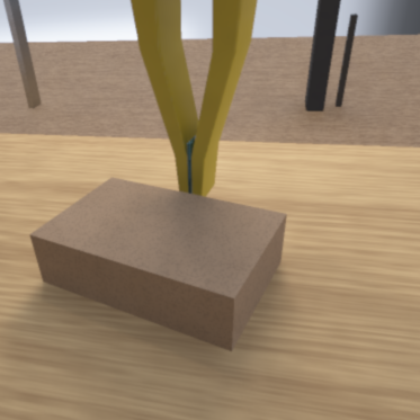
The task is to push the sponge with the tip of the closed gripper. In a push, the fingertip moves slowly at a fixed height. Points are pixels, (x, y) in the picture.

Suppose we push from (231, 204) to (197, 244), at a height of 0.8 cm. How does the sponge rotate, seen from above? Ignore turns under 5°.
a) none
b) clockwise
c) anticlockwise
b
